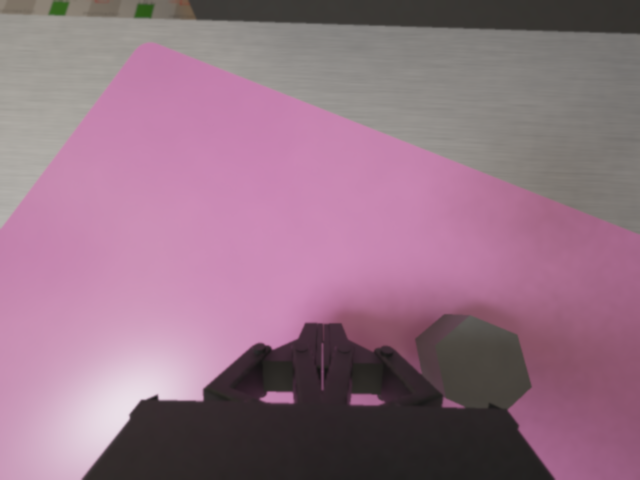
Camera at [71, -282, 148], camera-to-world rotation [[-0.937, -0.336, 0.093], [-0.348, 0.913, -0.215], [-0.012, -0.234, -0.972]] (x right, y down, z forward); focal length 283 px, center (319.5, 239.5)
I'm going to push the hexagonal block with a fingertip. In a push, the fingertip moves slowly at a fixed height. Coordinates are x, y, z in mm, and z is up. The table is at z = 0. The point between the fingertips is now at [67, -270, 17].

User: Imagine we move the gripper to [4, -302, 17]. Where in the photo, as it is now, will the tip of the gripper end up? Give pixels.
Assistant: [483, 317]

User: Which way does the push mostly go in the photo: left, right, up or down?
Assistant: right

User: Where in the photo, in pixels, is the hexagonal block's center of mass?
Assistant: [466, 360]

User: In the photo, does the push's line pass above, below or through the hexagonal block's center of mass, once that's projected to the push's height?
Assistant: Above it

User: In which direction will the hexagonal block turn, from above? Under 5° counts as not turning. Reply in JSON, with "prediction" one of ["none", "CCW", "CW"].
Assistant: {"prediction": "CW"}

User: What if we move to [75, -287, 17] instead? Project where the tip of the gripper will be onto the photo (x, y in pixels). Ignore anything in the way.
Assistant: [319, 292]

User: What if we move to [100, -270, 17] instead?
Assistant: [254, 309]

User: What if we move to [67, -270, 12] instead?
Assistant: [323, 334]

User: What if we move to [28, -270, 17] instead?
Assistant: [409, 369]
